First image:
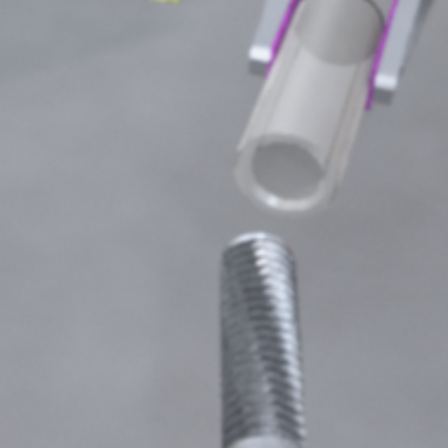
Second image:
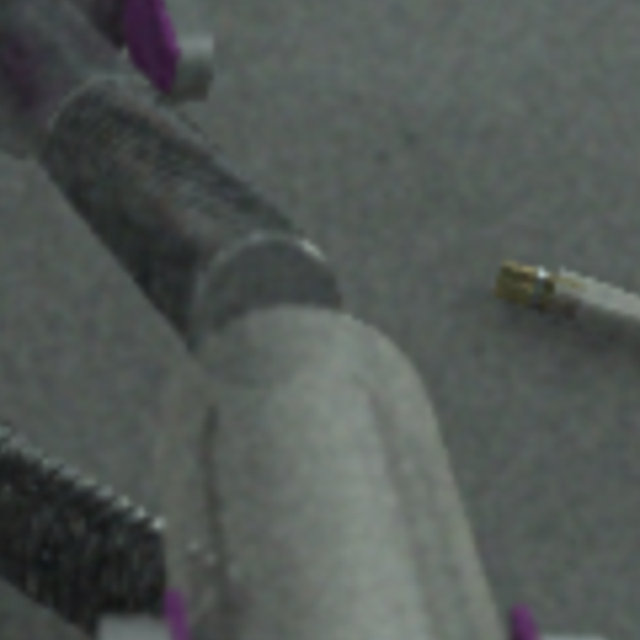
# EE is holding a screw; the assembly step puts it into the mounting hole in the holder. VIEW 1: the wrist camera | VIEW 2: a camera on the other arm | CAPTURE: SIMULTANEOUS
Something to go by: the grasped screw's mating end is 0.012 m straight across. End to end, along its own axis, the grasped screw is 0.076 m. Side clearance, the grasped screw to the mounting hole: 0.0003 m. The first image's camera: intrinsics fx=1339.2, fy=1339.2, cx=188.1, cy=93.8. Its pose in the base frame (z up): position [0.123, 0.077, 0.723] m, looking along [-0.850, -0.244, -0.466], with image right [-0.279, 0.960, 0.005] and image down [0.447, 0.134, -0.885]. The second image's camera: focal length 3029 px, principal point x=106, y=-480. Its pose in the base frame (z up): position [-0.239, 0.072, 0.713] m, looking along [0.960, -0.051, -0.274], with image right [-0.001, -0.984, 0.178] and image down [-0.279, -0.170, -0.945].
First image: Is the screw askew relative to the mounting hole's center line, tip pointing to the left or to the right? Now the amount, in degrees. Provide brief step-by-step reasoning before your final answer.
Tip at x=257, y=258
30 mm back along its center line: x=262, y=413
If it were straight, that would be at x=206, y=401
The difference has a component of 57.1 px to the right
At about 7.22 px/mm, that's 57.1 / 7.22 = 7.9 mm
Its tail end leans asin(7.9 / 30) = 15° that way, so its tip points to the left
=> 15° left
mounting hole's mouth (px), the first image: x=285, y=176
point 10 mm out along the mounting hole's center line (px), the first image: x=272, y=214
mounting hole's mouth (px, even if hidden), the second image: x=294, y=439
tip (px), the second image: x=267, y=314
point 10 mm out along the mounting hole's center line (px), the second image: x=281, y=375
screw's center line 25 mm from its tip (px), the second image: x=159, y=195
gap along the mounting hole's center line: 20.6 mm
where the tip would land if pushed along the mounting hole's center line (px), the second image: x=292, y=439
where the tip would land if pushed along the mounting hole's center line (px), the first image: x=286, y=176
